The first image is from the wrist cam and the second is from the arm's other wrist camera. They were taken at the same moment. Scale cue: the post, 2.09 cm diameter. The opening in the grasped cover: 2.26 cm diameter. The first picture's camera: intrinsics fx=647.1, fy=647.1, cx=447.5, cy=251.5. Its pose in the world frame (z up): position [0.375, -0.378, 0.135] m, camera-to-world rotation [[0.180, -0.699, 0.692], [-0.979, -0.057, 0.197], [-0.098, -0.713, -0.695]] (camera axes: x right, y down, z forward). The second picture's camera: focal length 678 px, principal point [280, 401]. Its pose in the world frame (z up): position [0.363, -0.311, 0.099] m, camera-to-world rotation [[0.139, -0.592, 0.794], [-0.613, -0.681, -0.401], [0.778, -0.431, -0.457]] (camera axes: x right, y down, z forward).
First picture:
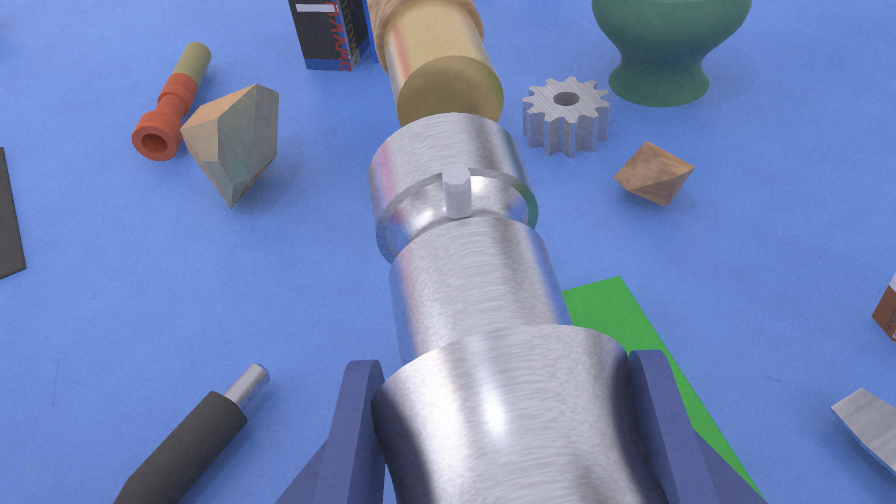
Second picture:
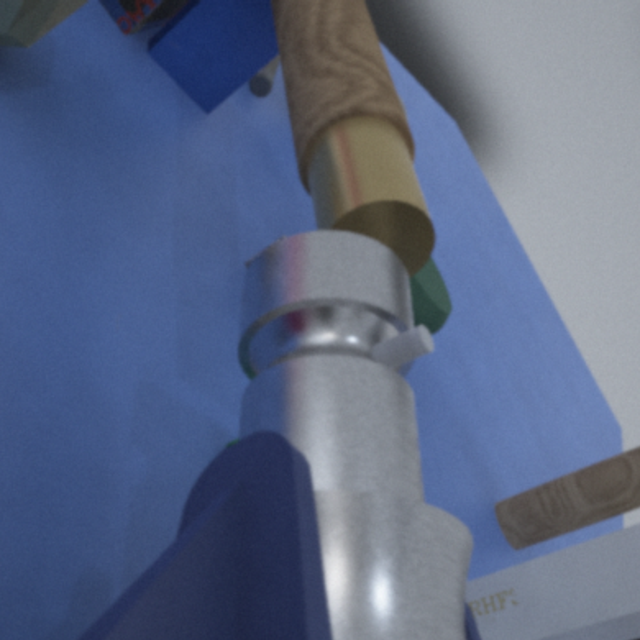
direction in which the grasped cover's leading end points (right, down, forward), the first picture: [-0.17, -0.76, 0.62]
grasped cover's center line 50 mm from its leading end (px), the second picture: [329, 559]
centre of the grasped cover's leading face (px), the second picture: [325, 292]
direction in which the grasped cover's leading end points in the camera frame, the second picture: [0.02, -0.84, 0.55]
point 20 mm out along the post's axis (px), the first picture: [470, 166]
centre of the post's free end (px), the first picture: [450, 106]
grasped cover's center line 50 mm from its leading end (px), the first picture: [501, 405]
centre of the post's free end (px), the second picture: [378, 248]

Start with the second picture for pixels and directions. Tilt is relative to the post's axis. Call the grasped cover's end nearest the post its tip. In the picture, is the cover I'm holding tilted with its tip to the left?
No

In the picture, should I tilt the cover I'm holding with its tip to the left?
Yes
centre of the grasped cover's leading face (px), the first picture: [444, 173]
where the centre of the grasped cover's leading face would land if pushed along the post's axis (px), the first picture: [439, 154]
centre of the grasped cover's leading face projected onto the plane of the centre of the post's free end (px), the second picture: [321, 267]
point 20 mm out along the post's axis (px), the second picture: [398, 327]

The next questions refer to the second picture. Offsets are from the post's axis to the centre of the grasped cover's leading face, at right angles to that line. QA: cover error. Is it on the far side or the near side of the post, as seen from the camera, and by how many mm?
Far side, 1.3 mm

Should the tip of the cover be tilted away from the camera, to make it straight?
Yes

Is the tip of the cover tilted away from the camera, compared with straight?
No

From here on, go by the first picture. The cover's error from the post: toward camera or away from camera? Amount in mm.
Away from camera, 9.9 mm.

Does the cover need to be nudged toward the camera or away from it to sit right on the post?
Toward it

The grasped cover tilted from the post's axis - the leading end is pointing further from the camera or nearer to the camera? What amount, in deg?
nearer, 7 degrees

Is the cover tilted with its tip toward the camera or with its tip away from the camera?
It's tilted 7° with its tip toward the camera.
